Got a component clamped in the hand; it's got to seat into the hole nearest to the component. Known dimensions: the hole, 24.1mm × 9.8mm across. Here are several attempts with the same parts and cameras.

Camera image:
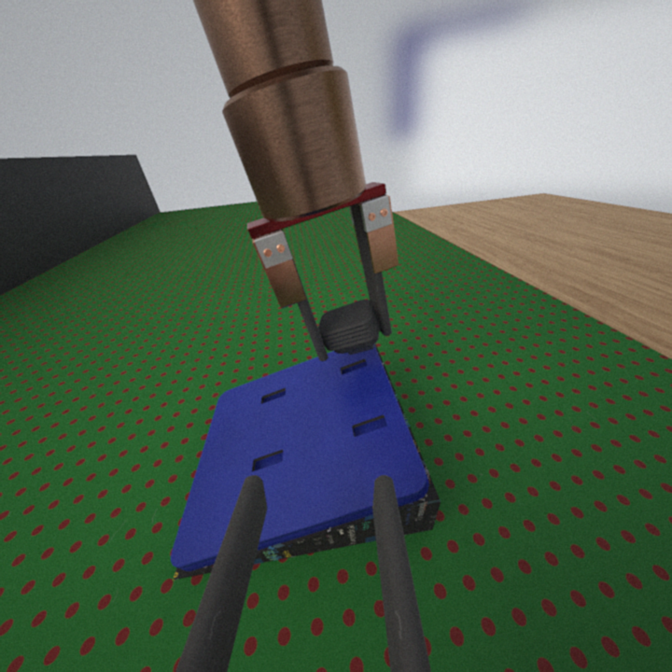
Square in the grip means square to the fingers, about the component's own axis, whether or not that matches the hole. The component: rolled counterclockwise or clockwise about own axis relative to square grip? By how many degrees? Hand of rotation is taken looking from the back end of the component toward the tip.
clockwise, 25°
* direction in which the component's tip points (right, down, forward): [0.43, 0.71, 0.56]

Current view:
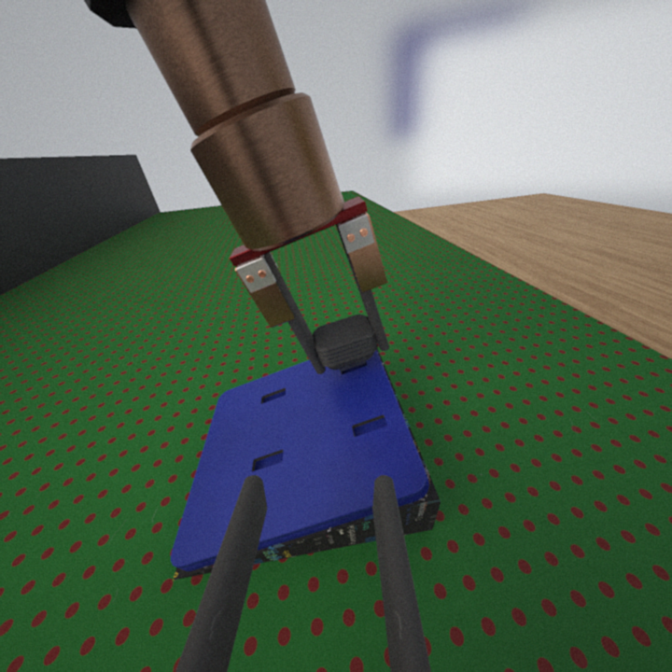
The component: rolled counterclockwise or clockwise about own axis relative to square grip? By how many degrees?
counterclockwise, 4°
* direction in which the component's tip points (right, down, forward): [0.23, 0.76, 0.61]

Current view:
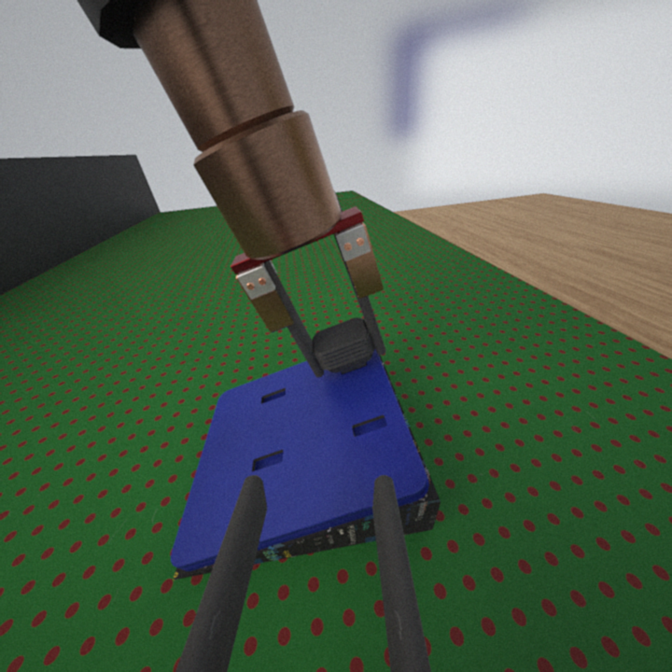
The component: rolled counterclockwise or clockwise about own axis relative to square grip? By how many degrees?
0°
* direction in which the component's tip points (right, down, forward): [0.34, 0.75, 0.57]

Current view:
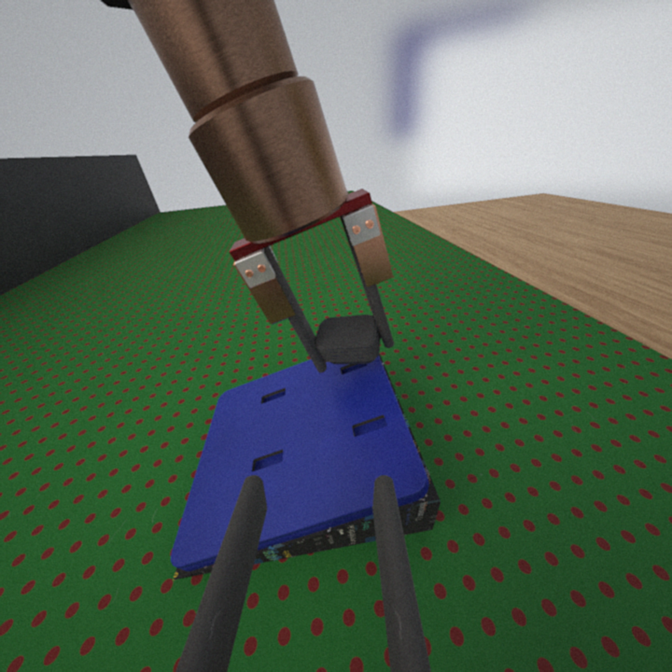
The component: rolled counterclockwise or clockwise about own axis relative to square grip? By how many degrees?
clockwise, 21°
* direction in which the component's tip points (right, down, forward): [0.27, 0.66, 0.71]

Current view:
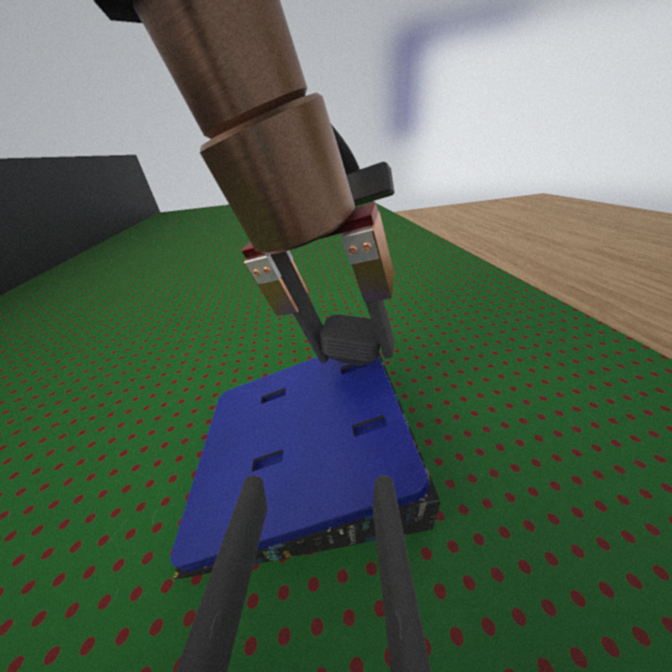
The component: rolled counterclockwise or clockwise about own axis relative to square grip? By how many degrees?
0°
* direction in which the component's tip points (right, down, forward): [0.01, 0.75, 0.66]

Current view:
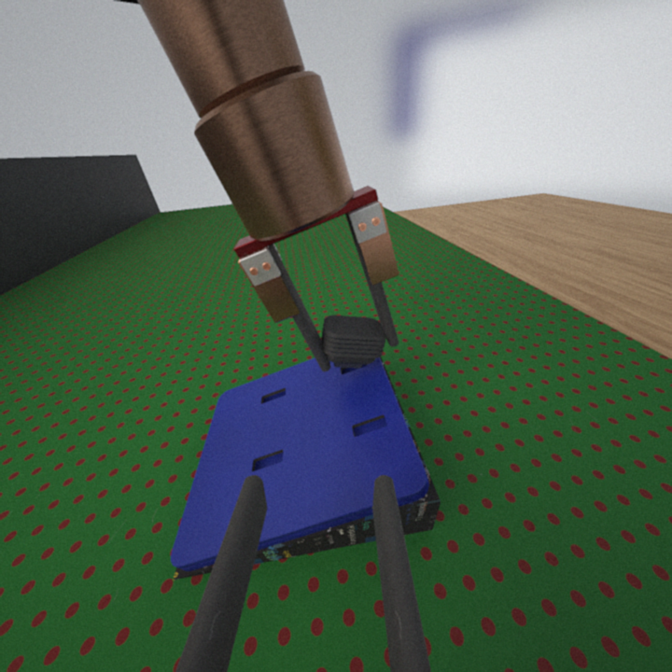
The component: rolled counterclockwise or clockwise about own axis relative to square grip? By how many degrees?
0°
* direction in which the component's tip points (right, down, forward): [-0.15, 0.84, 0.52]

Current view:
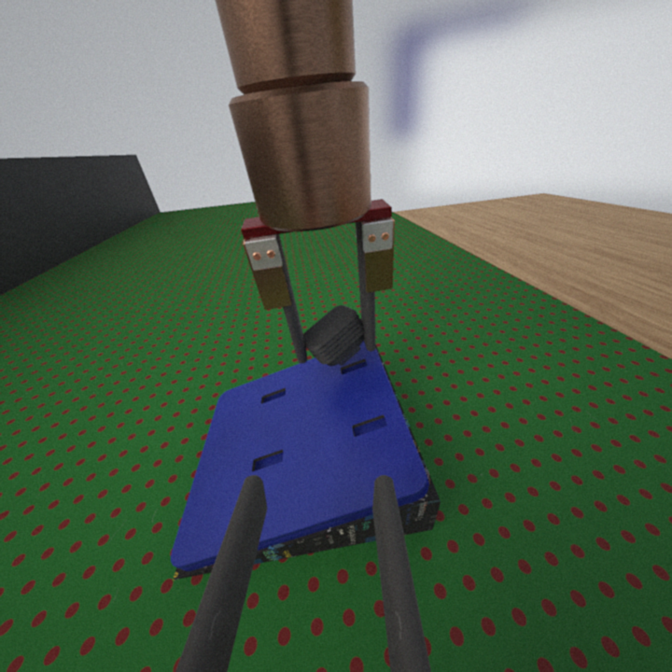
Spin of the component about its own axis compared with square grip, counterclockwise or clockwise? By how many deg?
counterclockwise, 23°
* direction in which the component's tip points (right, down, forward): [0.48, 0.69, 0.55]

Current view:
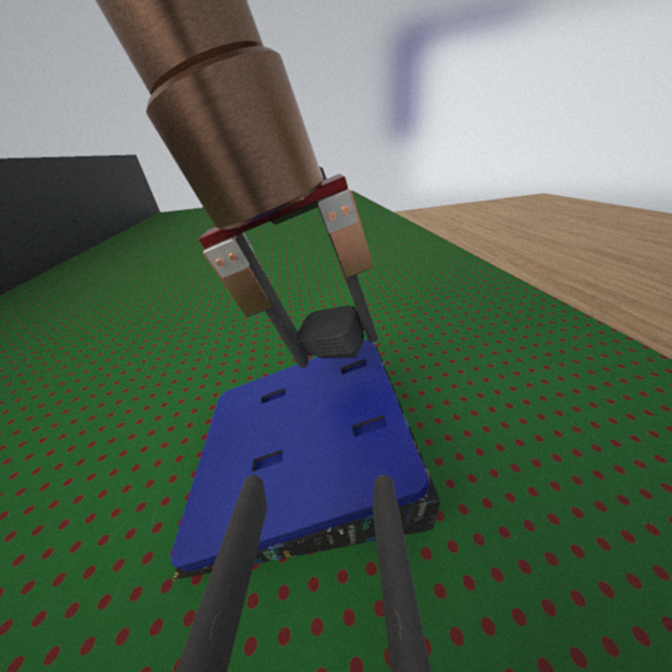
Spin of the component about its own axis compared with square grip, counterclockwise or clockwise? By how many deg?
clockwise, 30°
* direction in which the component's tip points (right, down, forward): [0.46, 0.66, 0.60]
